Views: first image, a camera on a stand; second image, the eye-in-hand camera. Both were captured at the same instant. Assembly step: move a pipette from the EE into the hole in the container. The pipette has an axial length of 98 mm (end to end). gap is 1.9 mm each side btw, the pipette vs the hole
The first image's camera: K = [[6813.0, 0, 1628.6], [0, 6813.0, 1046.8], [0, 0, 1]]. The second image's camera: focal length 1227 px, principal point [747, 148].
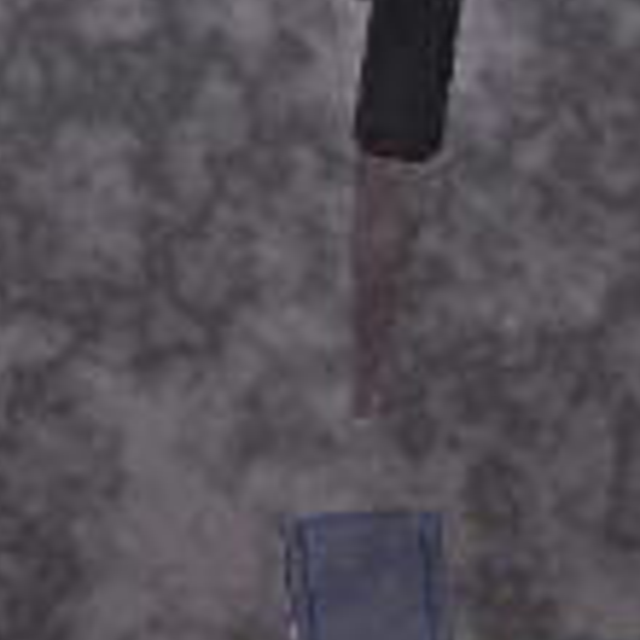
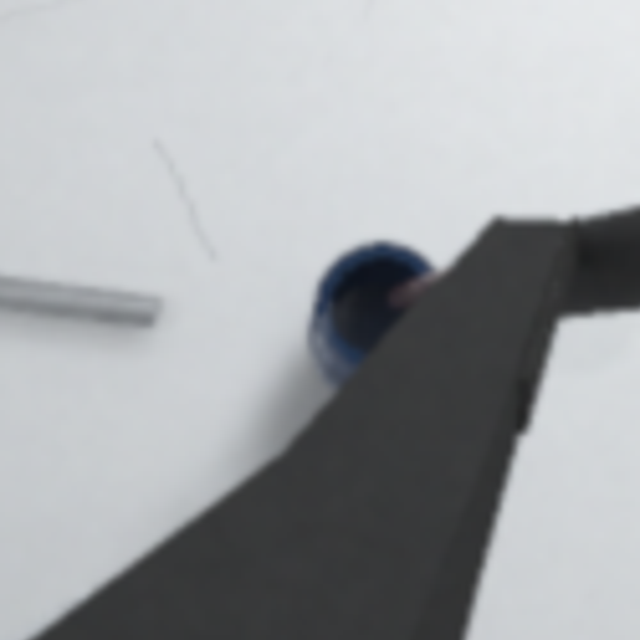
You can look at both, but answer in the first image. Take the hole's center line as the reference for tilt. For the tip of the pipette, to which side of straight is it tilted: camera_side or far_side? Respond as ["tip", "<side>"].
["tip", "camera_side"]
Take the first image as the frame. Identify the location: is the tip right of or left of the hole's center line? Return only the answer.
right
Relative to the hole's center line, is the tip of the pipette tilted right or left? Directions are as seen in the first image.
left
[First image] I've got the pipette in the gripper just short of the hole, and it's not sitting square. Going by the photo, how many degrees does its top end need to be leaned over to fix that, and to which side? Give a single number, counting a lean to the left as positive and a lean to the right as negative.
14°
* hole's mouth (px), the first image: [360, 518]
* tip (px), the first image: [358, 421]
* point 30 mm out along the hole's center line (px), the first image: [326, 217]
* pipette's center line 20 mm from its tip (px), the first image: [385, 228]
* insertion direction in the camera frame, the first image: [0.07, 0.98, 0.20]
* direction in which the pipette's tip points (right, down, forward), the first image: [-0.11, 0.98, -0.15]
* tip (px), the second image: [396, 297]
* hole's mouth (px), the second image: [381, 304]
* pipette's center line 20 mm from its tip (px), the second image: [480, 284]
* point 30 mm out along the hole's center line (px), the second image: [389, 273]
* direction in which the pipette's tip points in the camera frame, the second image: [-0.65, 0.16, 0.74]
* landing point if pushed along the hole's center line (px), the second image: [393, 306]
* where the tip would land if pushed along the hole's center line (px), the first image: [369, 516]
